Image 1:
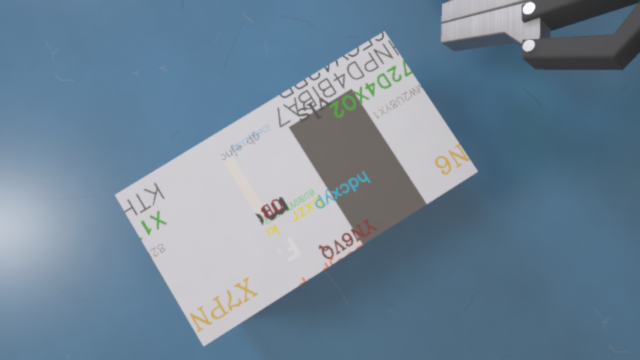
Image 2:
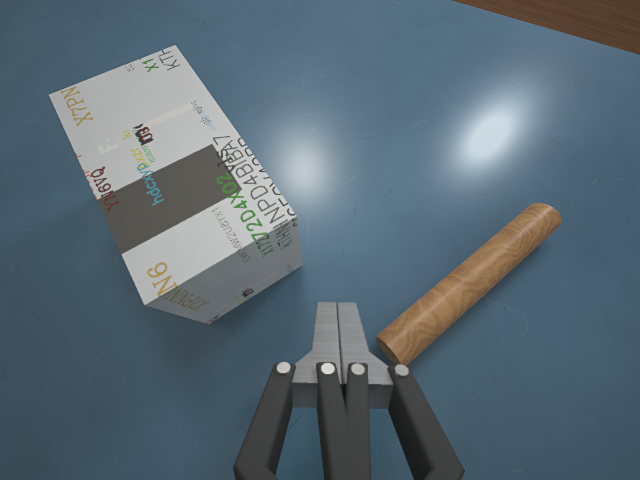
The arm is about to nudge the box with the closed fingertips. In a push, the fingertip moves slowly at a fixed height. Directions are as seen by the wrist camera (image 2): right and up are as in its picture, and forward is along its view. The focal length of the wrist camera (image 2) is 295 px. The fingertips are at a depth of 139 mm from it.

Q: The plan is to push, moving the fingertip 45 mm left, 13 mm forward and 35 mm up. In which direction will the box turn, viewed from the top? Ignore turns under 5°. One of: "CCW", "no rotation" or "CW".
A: no rotation

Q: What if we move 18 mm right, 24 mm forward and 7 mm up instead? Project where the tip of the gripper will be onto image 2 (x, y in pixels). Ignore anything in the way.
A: (366, 289)

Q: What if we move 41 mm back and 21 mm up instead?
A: (342, 280)
